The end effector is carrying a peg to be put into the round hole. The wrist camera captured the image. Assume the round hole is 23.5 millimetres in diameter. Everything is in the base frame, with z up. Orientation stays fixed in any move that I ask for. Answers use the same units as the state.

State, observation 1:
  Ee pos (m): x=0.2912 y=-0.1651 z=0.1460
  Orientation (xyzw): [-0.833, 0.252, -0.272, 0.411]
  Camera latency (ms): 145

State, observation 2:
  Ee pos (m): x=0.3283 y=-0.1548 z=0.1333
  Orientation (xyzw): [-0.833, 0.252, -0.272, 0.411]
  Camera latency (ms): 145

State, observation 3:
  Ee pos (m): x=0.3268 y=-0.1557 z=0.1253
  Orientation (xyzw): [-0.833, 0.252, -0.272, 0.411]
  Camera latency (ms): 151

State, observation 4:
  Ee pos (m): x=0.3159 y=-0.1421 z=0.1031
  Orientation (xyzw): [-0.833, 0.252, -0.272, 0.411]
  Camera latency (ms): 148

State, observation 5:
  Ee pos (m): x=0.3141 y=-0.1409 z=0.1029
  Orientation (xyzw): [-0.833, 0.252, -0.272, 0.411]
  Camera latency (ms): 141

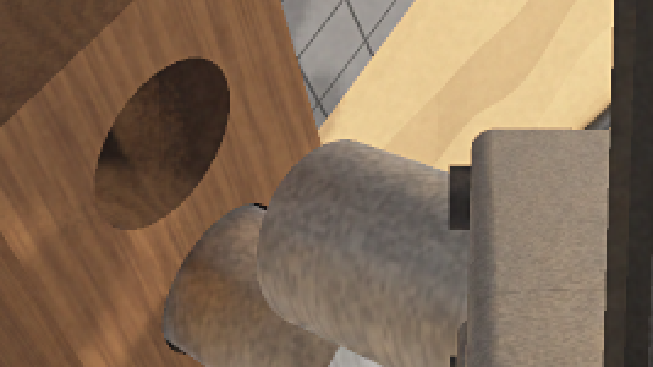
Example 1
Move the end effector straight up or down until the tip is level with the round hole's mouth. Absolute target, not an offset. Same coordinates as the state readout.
x=0.3141 y=-0.1409 z=0.0776

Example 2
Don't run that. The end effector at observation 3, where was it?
x=0.3268 y=-0.1557 z=0.1253

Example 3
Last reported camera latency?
141 ms
